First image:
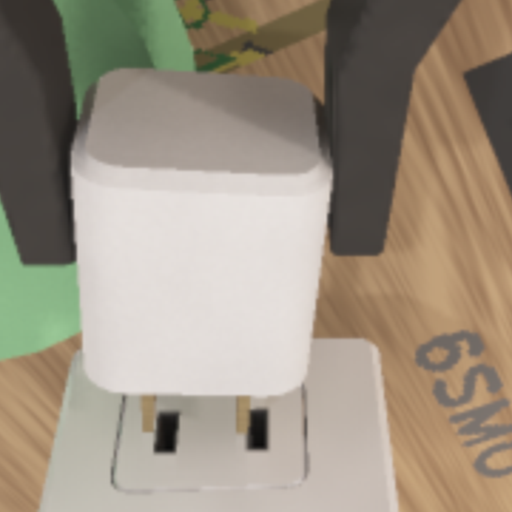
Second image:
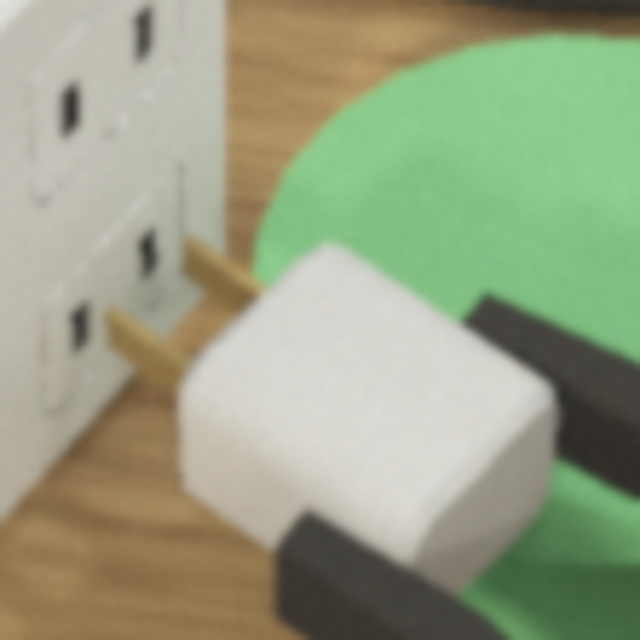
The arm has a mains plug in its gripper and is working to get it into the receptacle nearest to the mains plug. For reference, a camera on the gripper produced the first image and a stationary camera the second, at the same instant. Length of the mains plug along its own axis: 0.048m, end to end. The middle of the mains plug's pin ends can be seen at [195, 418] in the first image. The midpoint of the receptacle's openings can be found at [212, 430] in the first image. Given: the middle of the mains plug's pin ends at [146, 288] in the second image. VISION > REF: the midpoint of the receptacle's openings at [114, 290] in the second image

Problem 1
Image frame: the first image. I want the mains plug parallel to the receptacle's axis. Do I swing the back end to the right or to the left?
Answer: Left
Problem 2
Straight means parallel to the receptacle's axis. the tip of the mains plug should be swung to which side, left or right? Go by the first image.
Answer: right
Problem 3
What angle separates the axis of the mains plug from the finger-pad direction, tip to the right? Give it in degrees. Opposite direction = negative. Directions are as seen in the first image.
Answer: -5
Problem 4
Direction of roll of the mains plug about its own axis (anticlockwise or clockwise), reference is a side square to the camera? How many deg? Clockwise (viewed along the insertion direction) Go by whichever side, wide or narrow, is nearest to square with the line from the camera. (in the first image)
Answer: 0 degrees
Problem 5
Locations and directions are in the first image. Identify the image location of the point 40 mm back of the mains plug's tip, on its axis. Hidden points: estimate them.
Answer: [204, 176]
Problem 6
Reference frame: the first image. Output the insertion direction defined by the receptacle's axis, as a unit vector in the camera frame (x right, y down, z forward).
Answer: [-0.03, 0.77, 0.63]
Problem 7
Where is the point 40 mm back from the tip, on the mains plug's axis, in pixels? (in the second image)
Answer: [428, 482]
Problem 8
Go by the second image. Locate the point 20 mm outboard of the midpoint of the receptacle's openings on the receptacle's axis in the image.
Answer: [263, 375]
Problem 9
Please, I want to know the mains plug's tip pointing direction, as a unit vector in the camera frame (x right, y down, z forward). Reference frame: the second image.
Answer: [-0.77, -0.52, 0.38]
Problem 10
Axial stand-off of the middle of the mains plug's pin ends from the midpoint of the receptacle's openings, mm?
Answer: 2.7 mm
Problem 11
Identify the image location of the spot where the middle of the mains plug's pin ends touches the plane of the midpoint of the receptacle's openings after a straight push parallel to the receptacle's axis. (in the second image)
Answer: [126, 277]
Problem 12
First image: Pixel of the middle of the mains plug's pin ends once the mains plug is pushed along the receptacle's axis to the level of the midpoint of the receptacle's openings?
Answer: [197, 431]
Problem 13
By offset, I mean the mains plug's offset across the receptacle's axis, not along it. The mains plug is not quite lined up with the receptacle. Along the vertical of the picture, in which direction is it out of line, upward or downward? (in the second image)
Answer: Upward
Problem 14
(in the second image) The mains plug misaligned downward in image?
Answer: No
